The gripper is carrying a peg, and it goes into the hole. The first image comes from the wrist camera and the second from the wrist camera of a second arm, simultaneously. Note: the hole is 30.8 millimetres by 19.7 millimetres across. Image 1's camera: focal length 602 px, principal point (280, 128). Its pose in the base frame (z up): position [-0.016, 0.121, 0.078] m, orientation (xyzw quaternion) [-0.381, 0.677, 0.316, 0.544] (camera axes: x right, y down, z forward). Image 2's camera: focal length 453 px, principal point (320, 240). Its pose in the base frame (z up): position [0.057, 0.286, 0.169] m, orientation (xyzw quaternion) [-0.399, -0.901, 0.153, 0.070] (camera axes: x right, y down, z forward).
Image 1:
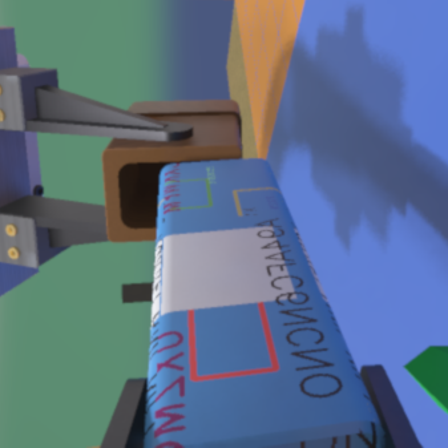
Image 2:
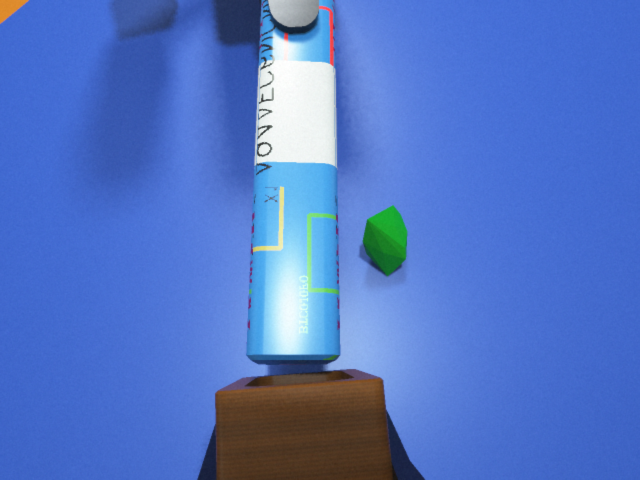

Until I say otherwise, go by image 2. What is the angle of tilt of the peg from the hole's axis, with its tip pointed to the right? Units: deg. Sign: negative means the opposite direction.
-4
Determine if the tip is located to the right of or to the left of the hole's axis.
left
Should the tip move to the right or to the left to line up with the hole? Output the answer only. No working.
right
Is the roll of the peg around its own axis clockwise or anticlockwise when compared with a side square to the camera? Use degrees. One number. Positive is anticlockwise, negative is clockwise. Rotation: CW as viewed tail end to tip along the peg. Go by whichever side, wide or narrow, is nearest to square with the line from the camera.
0
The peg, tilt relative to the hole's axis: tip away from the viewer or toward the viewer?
toward
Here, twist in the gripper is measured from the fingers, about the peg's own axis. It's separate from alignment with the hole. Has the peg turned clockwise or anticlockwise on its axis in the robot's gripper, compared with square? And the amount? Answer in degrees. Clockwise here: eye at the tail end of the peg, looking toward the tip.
0°
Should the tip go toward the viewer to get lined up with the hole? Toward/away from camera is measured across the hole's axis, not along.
yes
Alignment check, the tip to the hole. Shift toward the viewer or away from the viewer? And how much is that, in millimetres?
toward, 12 mm
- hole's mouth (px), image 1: (174, 194)
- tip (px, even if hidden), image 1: (217, 192)
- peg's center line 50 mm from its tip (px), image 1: (233, 288)
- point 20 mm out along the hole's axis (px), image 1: (169, 221)
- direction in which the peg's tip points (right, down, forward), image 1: [-0.17, -0.29, 0.94]
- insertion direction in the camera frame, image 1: [-0.10, -0.22, 0.97]
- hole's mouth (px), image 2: (299, 377)
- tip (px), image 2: (293, 362)
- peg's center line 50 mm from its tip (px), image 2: (295, 165)
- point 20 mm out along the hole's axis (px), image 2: (293, 280)
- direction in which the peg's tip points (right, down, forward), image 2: [0.00, 0.95, -0.30]
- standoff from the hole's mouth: 3 mm
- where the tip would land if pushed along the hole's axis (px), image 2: (293, 374)
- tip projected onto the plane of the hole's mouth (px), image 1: (217, 189)
